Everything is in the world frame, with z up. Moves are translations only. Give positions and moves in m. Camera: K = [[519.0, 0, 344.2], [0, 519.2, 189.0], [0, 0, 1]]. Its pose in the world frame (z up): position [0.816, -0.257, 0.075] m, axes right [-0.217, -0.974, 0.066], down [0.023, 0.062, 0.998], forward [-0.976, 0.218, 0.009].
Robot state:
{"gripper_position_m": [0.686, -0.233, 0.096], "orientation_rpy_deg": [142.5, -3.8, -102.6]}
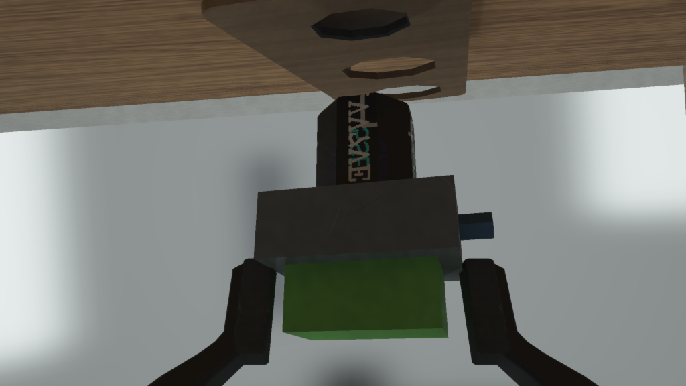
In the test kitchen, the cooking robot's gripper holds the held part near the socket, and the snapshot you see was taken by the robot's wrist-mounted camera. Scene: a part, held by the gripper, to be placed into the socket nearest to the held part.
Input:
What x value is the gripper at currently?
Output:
0.686

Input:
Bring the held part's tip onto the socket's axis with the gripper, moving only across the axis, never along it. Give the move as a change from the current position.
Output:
[-0.002, 0.000, 0.000]

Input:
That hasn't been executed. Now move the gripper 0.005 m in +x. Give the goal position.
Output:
[0.691, -0.233, 0.096]
